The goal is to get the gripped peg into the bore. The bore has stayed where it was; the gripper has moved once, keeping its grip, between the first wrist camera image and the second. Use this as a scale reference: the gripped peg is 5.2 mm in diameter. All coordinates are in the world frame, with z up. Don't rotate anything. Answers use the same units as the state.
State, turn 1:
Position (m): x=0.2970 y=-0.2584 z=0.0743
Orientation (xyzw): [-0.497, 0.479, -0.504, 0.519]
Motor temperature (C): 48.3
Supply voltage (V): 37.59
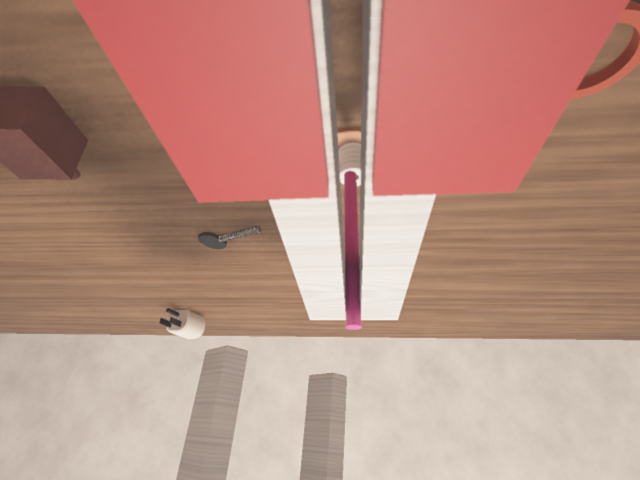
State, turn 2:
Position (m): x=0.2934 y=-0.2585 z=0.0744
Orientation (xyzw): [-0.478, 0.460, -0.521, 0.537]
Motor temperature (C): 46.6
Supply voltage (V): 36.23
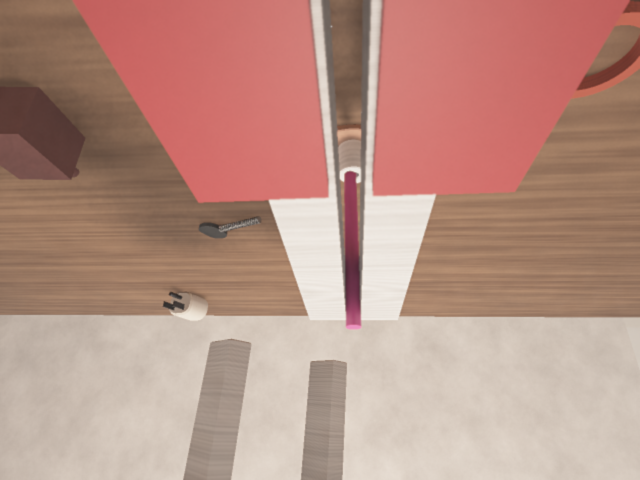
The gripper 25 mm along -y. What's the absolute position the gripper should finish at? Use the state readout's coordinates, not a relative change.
x=0.2934 y=-0.2835 z=0.0744
